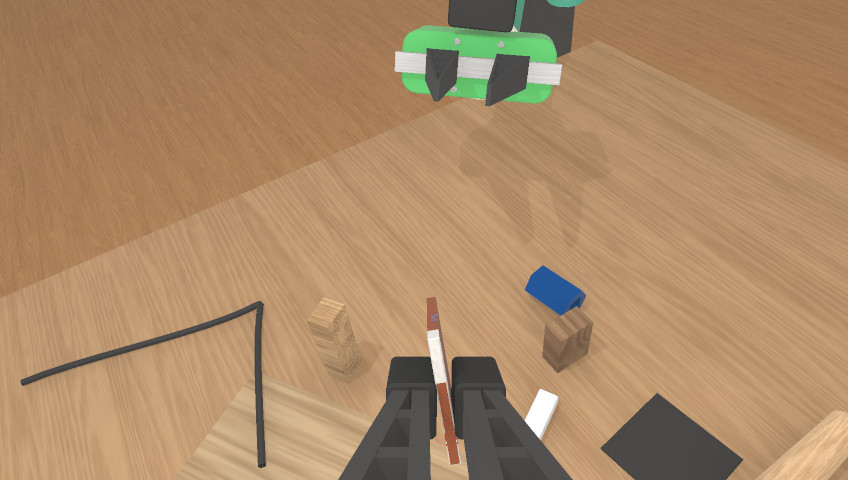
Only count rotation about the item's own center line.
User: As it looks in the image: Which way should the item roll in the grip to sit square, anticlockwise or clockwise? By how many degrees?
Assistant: clockwise, 10°
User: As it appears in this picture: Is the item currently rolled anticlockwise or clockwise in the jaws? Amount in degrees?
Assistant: anticlockwise, 10°
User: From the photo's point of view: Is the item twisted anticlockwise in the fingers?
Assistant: yes
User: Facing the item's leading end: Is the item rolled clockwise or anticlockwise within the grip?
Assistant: clockwise
